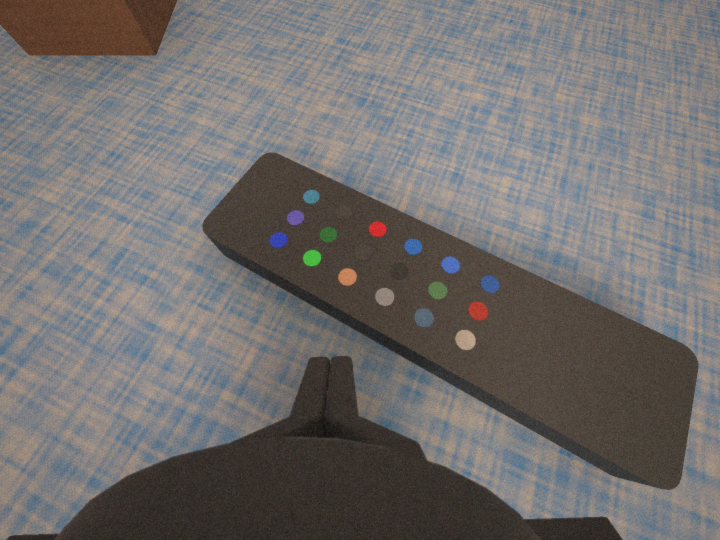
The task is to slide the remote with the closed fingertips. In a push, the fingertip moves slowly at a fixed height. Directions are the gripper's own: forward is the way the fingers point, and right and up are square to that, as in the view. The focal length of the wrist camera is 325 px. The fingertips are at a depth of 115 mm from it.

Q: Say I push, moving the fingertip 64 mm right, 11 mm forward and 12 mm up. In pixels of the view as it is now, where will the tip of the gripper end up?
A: (502, 334)

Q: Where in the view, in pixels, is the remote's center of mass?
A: (423, 294)

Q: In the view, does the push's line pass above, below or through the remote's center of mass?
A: Below it

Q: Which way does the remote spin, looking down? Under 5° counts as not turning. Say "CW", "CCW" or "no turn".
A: CCW
